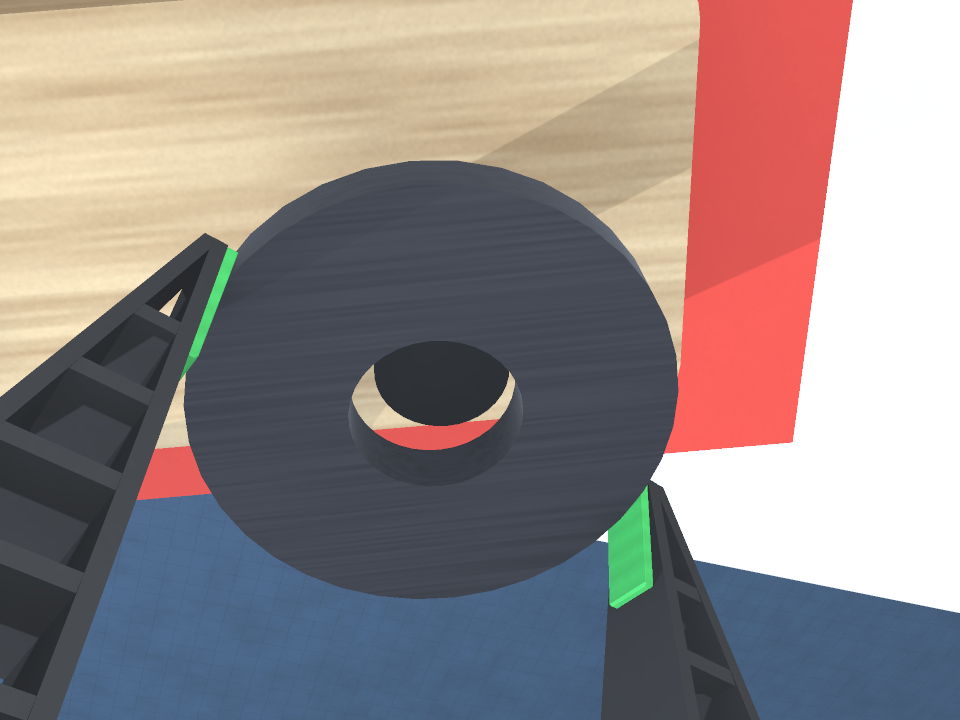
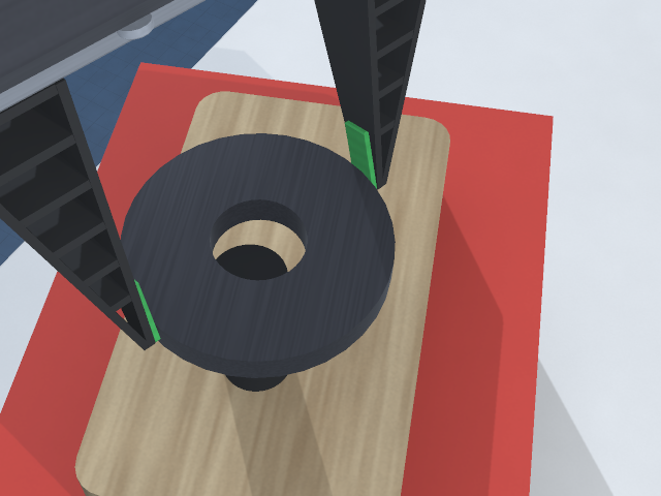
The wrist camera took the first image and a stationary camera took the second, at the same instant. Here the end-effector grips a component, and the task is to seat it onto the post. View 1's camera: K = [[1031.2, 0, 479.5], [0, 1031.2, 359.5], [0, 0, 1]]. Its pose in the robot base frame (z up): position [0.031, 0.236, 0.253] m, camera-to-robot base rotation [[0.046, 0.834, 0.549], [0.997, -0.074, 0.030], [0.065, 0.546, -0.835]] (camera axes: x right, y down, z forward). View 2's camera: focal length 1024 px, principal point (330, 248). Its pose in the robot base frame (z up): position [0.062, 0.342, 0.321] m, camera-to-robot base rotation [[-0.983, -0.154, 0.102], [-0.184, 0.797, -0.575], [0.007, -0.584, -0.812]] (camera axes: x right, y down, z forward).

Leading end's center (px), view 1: (432, 382)
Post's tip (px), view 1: (442, 371)
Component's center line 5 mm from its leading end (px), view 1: (435, 407)
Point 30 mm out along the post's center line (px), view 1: (453, 555)
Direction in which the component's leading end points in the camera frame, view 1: [-0.09, -0.51, 0.85]
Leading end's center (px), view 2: (259, 258)
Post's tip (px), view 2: (248, 276)
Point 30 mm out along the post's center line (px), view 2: (238, 178)
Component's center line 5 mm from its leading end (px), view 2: (258, 244)
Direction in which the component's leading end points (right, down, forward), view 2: [-0.04, 0.55, 0.83]
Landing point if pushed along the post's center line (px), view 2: (260, 274)
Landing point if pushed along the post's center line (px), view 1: (431, 356)
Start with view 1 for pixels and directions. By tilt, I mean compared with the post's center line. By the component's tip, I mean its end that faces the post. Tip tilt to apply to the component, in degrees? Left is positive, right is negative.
-2°
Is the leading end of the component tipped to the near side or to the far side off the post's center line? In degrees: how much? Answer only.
Far side, 2 deg
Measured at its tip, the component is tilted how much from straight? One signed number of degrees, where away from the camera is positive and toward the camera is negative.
+2°
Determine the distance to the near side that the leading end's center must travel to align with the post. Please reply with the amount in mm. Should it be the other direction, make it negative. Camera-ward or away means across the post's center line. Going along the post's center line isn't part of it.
-2
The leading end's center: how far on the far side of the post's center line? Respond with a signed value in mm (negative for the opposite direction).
-2
